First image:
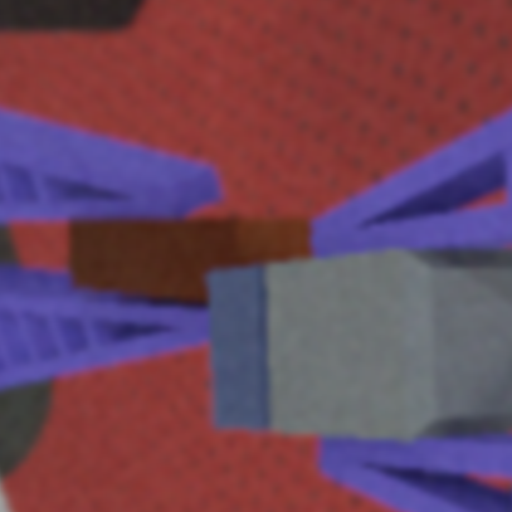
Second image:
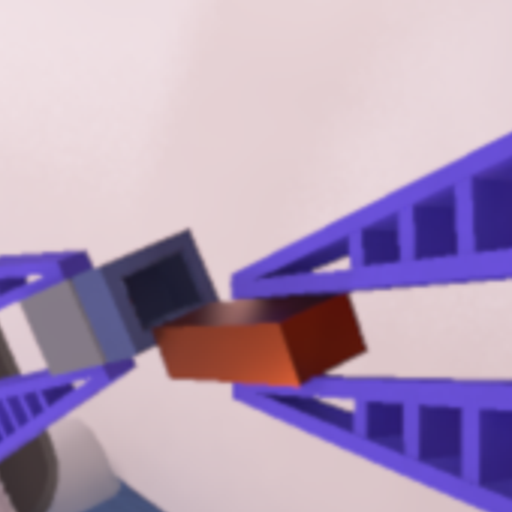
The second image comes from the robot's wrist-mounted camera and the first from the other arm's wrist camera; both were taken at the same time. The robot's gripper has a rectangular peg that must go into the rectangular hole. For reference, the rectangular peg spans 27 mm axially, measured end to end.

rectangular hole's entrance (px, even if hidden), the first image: (292, 347)
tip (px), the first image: (284, 259)
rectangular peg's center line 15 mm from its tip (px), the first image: (181, 254)
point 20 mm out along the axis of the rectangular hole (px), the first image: (178, 350)
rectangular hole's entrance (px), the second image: (164, 289)
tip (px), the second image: (190, 340)
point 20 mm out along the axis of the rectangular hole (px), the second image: (261, 256)
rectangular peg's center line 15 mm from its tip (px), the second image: (257, 339)
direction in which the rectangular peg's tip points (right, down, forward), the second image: [-0.54, 0.05, 0.84]
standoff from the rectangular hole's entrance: 0.9 mm
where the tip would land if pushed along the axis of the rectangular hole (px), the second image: (187, 341)
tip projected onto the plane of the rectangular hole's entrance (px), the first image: (290, 258)
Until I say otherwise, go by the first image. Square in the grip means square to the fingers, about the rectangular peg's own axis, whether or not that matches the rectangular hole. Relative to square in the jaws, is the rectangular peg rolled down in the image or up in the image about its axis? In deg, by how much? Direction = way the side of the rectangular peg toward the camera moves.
up, 20.4°
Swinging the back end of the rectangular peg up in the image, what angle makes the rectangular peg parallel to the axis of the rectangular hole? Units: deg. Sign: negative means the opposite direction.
-5.3
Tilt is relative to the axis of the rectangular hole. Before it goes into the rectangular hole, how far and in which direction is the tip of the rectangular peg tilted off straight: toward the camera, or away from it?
5.7° away from the camera
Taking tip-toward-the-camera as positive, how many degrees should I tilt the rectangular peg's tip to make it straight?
5.7 degrees
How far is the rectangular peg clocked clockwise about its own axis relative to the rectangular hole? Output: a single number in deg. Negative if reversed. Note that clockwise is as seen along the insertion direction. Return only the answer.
1.8
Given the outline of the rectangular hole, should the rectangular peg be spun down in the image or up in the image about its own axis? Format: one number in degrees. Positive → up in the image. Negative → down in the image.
1.8
